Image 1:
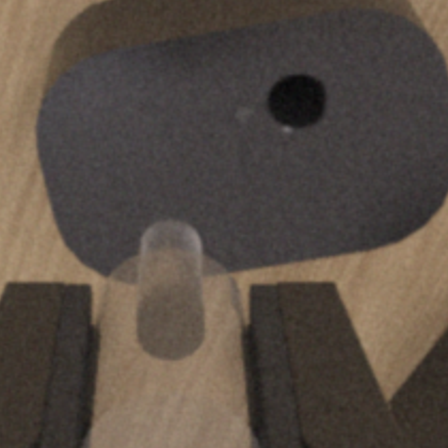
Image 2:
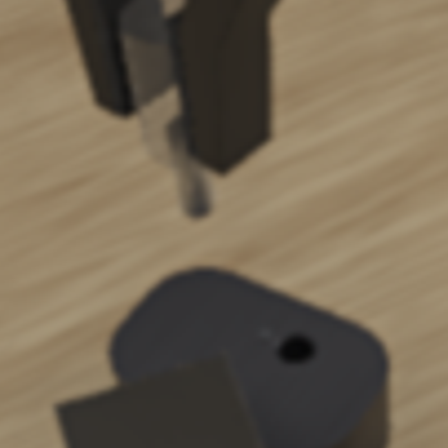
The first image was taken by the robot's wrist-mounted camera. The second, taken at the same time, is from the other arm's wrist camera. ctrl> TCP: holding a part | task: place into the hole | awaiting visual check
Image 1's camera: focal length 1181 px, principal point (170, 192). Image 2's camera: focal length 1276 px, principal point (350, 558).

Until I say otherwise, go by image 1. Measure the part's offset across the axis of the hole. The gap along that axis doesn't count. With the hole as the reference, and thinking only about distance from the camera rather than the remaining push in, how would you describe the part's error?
Further from the camera than the target

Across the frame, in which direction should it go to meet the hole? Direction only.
right

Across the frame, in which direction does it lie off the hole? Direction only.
left

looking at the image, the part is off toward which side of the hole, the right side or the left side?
the left side

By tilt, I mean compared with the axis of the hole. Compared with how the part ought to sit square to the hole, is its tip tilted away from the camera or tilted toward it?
Away from the camera

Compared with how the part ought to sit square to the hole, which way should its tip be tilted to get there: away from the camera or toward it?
Toward it
